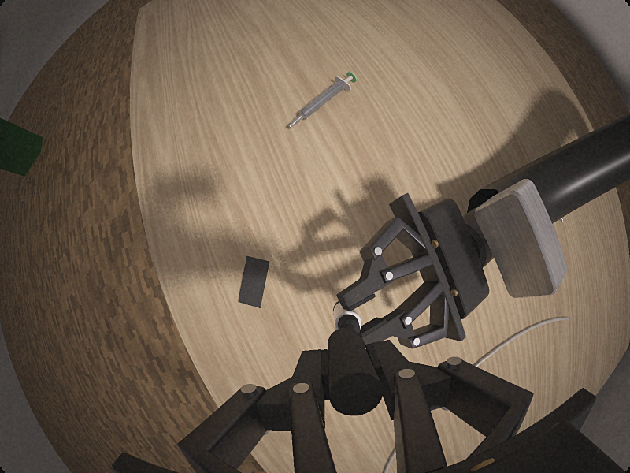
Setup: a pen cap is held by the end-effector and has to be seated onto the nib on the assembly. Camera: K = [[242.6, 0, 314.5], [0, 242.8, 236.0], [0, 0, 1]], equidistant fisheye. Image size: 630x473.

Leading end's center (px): [344, 342]
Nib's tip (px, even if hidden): [350, 333]
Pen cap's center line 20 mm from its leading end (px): [348, 360]
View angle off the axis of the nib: 19°
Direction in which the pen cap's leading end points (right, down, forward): [0.04, 0.09, 0.99]
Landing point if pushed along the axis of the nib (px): [342, 334]
